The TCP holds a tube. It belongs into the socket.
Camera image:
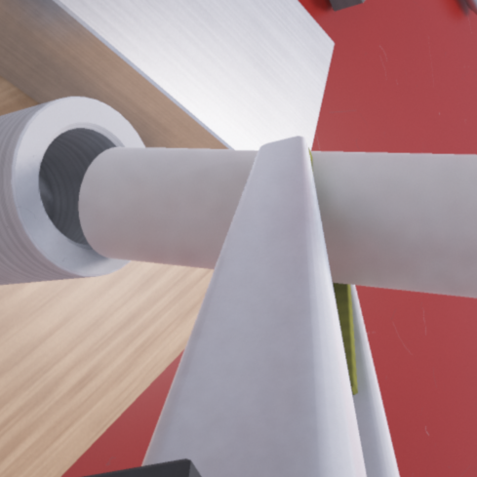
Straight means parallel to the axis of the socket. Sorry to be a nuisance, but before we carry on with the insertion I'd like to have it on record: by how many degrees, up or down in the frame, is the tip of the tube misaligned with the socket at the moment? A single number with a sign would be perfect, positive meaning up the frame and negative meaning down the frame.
+10°
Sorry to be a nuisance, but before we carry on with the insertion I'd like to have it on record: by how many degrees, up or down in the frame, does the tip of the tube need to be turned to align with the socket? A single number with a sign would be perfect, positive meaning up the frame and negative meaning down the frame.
-10°
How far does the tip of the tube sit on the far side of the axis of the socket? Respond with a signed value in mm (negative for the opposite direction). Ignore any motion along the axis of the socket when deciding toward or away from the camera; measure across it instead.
2.1
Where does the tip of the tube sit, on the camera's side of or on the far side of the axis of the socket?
Far side
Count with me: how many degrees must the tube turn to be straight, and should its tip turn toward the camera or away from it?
5 degrees, away from the camera.
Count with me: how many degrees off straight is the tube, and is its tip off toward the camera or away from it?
5 degrees, toward the camera.
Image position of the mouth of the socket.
[91, 185]
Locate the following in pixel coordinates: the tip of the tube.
[118, 202]
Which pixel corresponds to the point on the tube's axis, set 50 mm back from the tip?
[378, 219]
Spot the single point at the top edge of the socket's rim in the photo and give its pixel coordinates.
[80, 127]
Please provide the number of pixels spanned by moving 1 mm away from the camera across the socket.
4.4
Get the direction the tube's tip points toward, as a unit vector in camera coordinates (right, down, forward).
[-0.88, -0.05, 0.47]
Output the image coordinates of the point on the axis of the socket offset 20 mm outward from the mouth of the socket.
[173, 170]
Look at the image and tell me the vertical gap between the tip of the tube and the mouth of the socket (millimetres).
3.6 mm
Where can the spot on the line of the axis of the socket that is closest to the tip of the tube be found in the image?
[105, 183]
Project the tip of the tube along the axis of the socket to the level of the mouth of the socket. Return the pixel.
[105, 205]
